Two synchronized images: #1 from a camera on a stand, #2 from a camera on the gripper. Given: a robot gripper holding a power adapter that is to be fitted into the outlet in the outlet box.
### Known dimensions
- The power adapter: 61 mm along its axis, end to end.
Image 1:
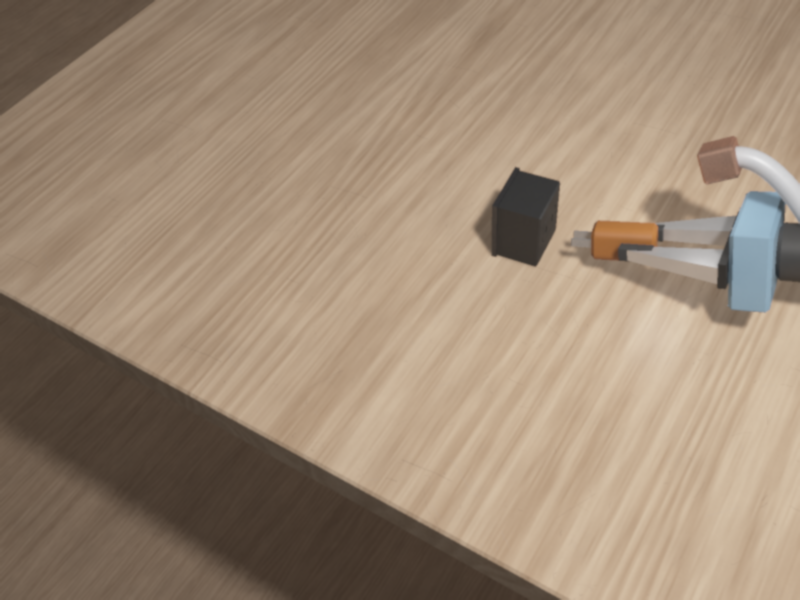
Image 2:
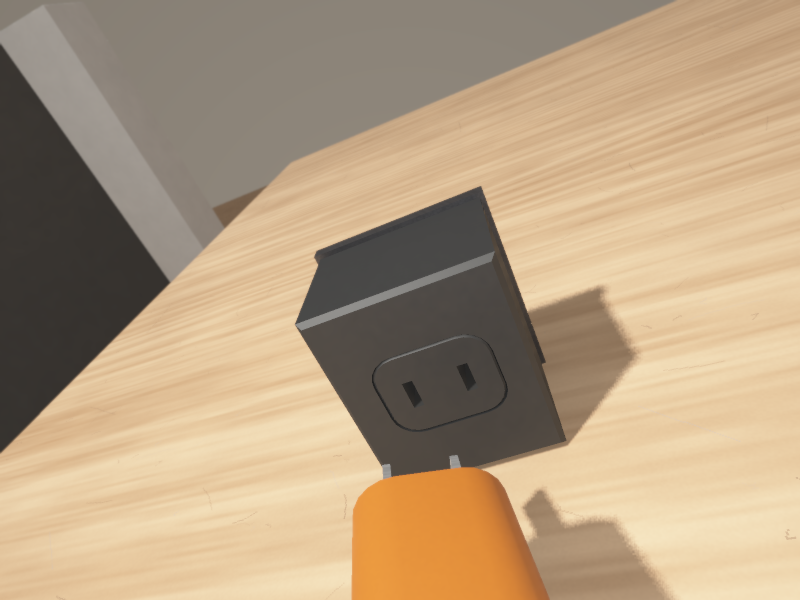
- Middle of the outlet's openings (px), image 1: [549, 223]
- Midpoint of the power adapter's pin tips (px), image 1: [572, 238]
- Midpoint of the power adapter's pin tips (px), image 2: [421, 472]
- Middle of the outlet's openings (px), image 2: [440, 386]
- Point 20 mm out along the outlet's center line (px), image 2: [442, 453]
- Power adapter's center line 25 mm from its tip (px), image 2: [440, 577]
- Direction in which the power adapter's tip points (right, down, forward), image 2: [-0.09, -0.30, 0.95]
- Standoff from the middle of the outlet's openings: 20.6 mm
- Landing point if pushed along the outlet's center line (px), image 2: [421, 402]
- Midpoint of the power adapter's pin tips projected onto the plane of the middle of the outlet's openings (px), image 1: [546, 230]

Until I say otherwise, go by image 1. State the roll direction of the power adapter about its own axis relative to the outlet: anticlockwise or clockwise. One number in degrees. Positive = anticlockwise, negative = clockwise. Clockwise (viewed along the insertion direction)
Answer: -18

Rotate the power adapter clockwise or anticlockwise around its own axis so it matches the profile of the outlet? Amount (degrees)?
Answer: Anticlockwise, 18 deg

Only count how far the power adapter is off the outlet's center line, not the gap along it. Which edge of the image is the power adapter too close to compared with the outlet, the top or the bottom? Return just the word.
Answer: bottom

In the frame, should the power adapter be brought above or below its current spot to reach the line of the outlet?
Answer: Above

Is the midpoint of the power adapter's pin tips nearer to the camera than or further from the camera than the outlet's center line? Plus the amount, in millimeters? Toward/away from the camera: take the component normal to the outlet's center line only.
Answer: Nearer, 1.8 mm

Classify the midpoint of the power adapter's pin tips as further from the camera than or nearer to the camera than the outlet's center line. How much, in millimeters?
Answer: Nearer, 1.8 mm

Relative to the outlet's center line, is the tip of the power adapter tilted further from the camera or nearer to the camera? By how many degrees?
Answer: Nearer, 1 deg

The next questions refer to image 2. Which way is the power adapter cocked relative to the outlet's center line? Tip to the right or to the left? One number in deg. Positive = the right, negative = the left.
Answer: -7

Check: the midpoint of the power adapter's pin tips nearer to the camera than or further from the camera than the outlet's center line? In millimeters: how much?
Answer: Further, 4.4 mm

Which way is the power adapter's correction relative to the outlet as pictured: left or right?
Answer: Right

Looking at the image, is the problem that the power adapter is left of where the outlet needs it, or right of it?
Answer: It's left of it.
